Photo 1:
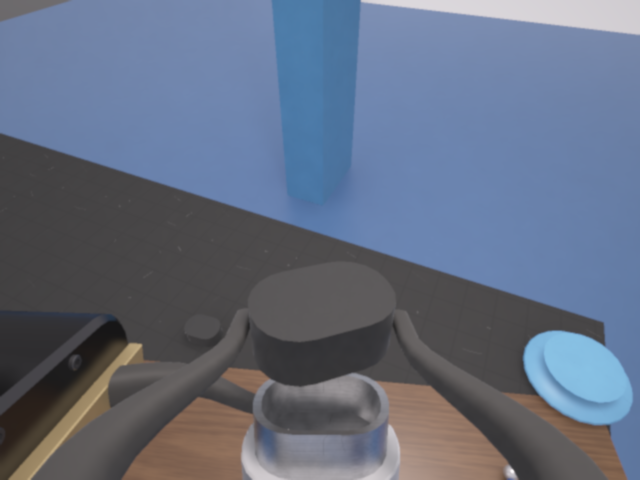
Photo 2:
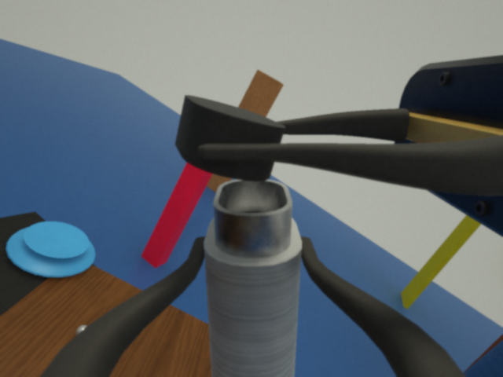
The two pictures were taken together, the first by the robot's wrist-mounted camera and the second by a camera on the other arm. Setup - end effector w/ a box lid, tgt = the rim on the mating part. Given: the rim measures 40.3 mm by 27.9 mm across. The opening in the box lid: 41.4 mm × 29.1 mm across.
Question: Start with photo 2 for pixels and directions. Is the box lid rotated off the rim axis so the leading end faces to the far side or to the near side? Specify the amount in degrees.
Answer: 0°

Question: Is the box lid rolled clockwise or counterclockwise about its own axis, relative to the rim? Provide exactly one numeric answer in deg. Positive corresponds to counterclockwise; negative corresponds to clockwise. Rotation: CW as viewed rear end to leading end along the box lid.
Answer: 21

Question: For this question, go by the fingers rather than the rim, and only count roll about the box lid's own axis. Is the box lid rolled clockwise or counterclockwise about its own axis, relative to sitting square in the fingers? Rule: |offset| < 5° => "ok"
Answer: Counterclockwise
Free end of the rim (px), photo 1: [321, 400]
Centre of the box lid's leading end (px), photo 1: [321, 339]
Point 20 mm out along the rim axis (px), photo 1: [321, 340]
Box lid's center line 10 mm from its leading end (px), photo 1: [322, 316]
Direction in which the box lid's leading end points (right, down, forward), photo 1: [-0.02, 0.85, 0.53]
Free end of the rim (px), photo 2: [252, 194]
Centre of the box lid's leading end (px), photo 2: [220, 158]
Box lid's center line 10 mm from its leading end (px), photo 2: [227, 132]
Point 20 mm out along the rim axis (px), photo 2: [252, 141]
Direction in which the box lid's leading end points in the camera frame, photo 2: [-0.27, 0.92, 0.29]
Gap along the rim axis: 13.5 mm
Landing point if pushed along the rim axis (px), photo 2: [222, 194]
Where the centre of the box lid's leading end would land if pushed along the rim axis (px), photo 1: [321, 376]
